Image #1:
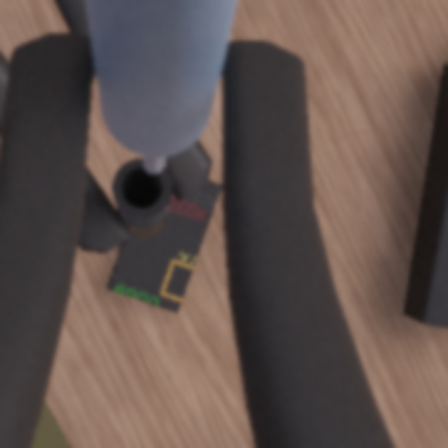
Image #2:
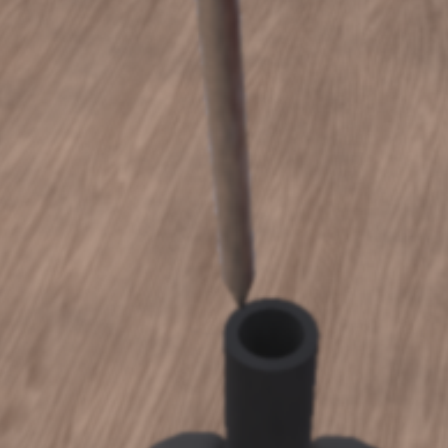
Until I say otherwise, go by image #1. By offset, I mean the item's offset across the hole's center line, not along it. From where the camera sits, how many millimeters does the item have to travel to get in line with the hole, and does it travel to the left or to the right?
1.5 mm, to the left
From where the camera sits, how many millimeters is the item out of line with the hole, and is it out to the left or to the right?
1.5 mm, to the right
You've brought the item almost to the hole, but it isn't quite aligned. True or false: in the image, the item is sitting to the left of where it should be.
False
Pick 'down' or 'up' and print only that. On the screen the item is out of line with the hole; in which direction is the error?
up
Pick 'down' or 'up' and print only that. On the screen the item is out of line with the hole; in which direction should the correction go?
down
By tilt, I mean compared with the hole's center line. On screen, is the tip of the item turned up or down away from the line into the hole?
down
